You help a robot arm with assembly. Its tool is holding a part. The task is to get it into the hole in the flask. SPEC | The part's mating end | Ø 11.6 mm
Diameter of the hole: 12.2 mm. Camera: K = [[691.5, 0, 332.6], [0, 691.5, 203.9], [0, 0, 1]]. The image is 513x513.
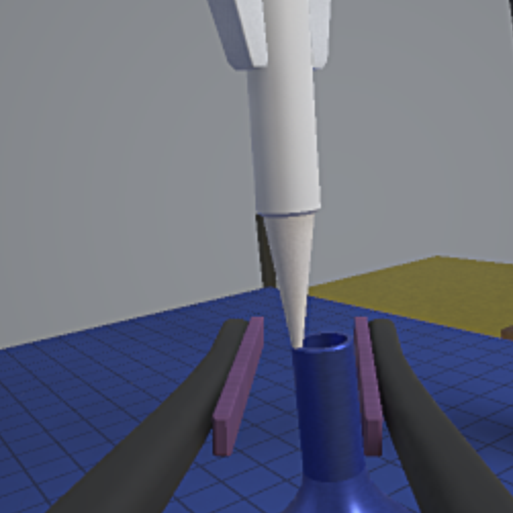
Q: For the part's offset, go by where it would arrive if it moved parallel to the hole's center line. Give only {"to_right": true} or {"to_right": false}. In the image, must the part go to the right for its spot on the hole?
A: {"to_right": true}
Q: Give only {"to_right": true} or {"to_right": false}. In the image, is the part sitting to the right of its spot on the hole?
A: {"to_right": false}
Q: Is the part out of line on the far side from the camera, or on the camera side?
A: On the camera side, 7.6 mm.
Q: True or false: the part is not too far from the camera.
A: True
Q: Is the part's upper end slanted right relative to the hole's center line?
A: yes
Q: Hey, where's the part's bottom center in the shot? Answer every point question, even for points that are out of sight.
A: [297, 346]
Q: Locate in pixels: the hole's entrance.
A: [322, 340]
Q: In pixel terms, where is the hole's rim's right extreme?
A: [347, 337]
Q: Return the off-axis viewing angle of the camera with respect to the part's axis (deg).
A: 72 degrees
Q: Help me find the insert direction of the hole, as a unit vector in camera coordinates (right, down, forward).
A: [0.09, 0.99, 0.09]
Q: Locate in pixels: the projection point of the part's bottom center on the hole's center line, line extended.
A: [321, 334]
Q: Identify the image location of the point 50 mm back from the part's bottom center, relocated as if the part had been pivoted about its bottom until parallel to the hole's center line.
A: [275, 126]
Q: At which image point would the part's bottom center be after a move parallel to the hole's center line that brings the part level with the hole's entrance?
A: [297, 352]
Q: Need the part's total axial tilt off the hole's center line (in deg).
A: 2 degrees
